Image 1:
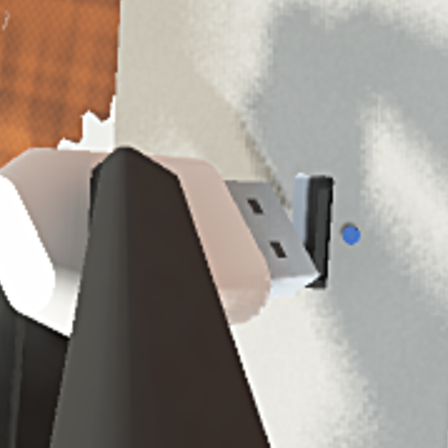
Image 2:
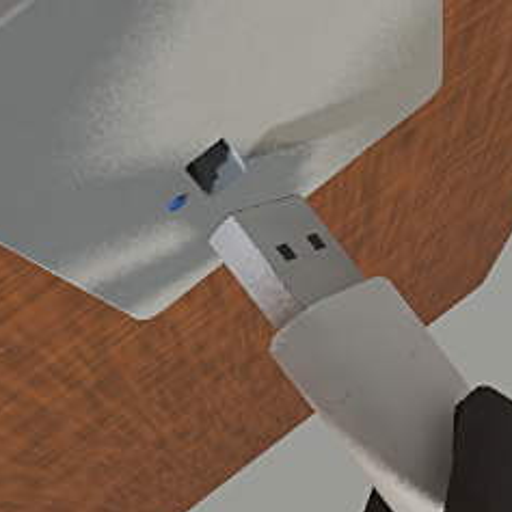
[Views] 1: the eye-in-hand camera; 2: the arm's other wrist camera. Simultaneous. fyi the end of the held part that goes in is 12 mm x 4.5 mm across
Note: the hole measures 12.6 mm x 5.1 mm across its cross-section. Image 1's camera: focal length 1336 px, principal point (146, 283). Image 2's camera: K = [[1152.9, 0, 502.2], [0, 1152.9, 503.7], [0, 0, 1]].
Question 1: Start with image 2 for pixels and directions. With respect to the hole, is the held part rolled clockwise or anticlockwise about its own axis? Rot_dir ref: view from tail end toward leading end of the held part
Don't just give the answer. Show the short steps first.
Across its leading end, its midline runs from (242, 228) to (266, 201)
Matched to the hole, that would run from (236, 228) to (271, 201)
So it's rolled about 37° anticlockwise
Answer: anticlockwise
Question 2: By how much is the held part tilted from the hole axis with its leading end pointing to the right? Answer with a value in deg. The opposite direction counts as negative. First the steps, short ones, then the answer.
Leading end at (254, 215)
30 mm back along its center line: (435, 449)
If it were straight, that would be at (440, 445)
The difference has a component of 6.1 px to the left
At about 9.73 px/mm, that's 6.1 / 9.73 = 0.6 mm
Its tail end leans asin(0.6 / 30) = 1° that way, so its leading end points to the right
Answer: 1
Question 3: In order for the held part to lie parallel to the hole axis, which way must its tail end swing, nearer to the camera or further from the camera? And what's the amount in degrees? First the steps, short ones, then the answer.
If it were straight, the held part would be seen about 74° from end-on
It's seen about 75° from end-on
Its tail end leans 75 - 74 = 1° further from the camera, so its leading end points nearer to the camera
Answer: nearer, 1 deg
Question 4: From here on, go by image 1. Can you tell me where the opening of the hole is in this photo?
(310, 231)
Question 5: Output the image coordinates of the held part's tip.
(280, 238)
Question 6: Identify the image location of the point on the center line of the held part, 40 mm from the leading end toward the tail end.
(28, 243)
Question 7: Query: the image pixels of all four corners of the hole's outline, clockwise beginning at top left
(294, 173), (334, 176), (326, 290), (287, 285)
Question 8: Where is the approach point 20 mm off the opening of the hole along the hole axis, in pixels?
(204, 234)
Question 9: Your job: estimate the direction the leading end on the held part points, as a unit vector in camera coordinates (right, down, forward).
[0.61, -0.04, 0.79]
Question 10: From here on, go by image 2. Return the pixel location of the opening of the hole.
(217, 169)
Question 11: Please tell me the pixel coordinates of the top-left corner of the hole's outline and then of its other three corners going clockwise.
(183, 167), (225, 135), (247, 170), (209, 200)
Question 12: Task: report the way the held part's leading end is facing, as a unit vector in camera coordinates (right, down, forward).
[-0.61, -0.79, -0.05]
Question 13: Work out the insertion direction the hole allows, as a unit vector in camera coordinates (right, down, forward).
[-0.63, -0.78, -0.05]
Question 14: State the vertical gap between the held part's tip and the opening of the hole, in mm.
6.1 mm
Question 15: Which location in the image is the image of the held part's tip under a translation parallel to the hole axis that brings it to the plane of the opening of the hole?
(215, 167)
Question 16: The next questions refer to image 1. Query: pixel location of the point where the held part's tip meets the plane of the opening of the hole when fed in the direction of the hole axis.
(310, 238)
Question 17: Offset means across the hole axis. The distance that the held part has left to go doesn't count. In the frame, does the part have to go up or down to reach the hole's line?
It has to go up in the frame.
